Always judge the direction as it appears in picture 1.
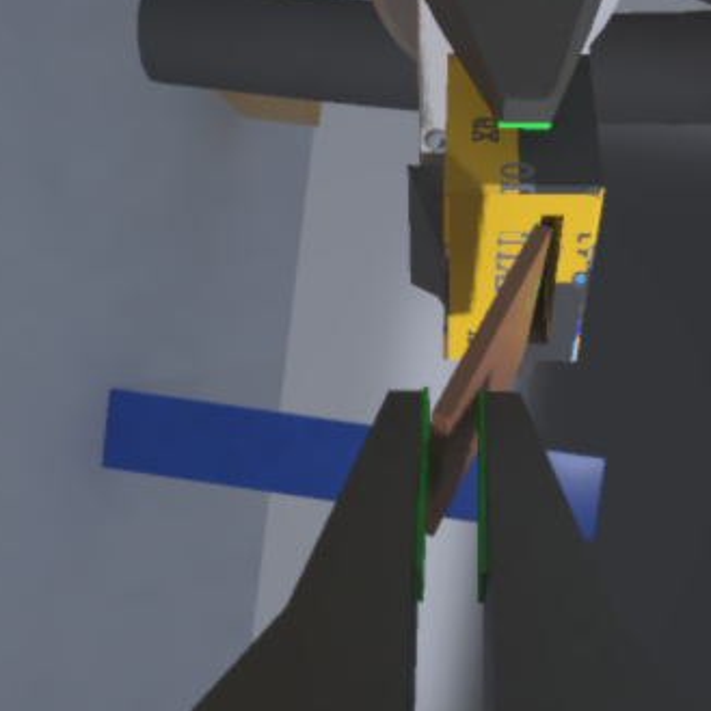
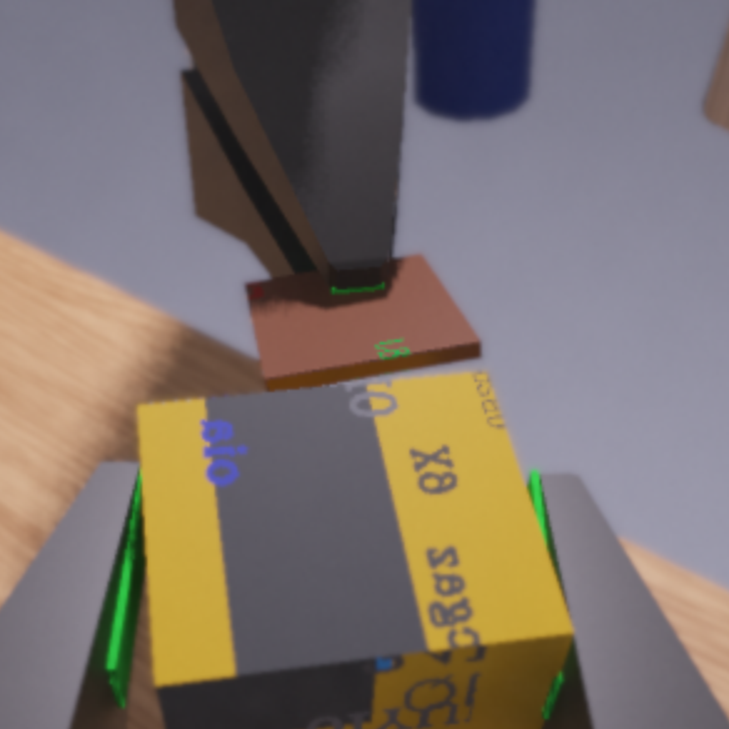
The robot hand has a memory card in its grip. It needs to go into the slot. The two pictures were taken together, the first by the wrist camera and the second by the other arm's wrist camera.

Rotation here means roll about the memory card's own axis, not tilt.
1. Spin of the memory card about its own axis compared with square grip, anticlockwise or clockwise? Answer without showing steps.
clockwise
